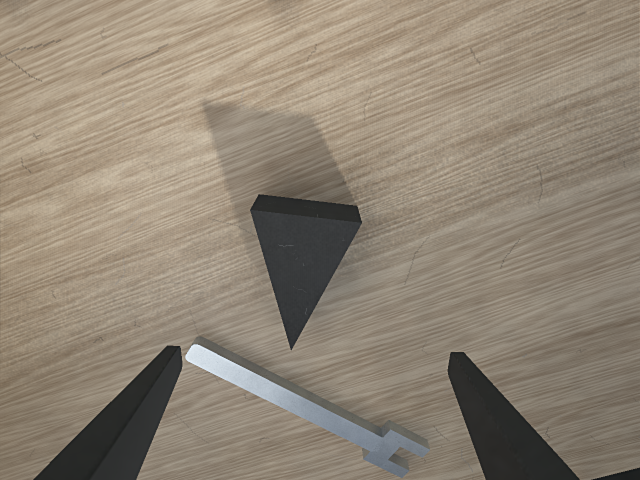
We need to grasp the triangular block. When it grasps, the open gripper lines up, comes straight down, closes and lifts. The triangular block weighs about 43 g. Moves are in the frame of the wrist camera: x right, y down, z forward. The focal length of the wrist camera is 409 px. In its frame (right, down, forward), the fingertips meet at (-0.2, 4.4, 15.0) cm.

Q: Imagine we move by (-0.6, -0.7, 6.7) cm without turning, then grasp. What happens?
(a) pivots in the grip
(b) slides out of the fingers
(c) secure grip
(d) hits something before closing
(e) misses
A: c

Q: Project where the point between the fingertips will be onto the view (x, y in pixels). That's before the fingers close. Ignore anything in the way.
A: (305, 309)

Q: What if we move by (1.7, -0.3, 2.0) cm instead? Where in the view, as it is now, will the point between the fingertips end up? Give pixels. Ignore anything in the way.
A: (356, 337)

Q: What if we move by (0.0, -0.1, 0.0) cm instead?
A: (315, 355)

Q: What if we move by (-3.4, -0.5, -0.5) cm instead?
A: (219, 349)
